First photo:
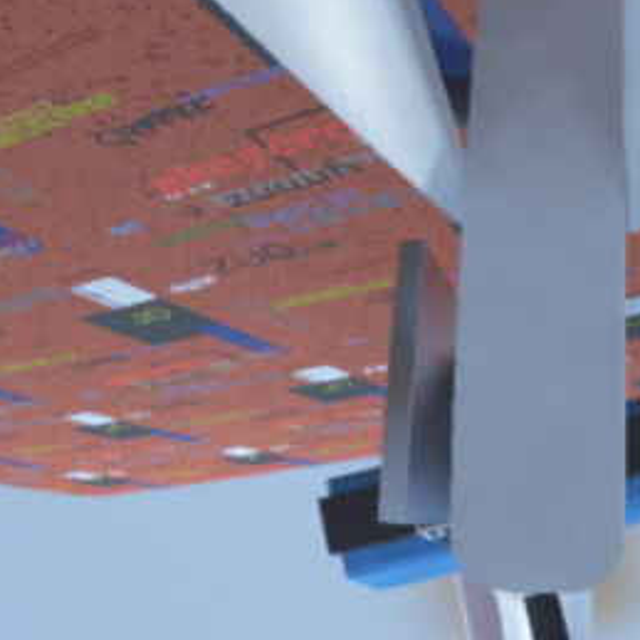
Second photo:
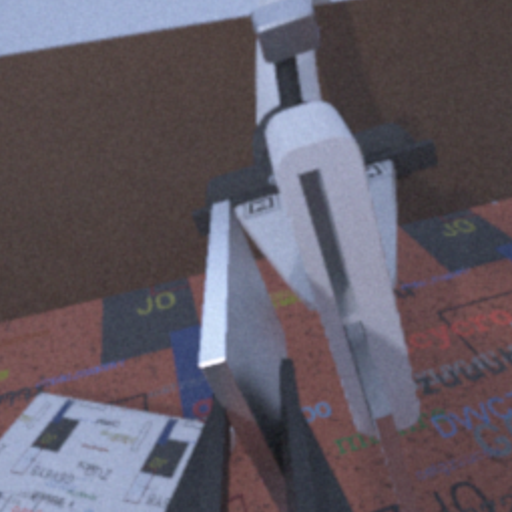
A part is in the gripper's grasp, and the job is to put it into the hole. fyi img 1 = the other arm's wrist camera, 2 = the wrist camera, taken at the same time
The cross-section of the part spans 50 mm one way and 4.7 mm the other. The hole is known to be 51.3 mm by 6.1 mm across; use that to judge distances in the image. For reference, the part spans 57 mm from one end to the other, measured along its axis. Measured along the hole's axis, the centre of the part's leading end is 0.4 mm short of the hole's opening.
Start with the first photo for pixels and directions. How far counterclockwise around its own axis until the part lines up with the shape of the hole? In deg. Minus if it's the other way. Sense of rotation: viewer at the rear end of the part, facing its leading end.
-1.7
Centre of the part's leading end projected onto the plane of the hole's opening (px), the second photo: (251, 272)
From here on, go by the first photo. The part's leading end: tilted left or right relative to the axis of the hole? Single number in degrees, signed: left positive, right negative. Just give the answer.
-2.1
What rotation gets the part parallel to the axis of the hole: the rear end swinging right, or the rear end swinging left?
Right
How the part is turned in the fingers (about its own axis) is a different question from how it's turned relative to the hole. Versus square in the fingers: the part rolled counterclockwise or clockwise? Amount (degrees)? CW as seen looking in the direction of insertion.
18.1 degrees counterclockwise
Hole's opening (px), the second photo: (330, 248)
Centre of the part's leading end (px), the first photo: (400, 378)
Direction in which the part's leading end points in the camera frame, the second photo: [-0.02, -0.48, 0.88]
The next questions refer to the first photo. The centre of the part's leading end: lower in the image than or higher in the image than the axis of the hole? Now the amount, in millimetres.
0.2 mm higher
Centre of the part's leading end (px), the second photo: (251, 273)
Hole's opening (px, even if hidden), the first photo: (538, 381)
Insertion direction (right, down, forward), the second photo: [-0.06, -0.46, 0.89]
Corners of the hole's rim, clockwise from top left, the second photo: (297, 174), (319, 167), (359, 312), (340, 317)
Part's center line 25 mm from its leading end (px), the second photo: (253, 334)
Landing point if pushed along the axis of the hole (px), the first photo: (399, 377)
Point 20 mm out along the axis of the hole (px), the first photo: (547, 397)
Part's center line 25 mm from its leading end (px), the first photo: (425, 396)
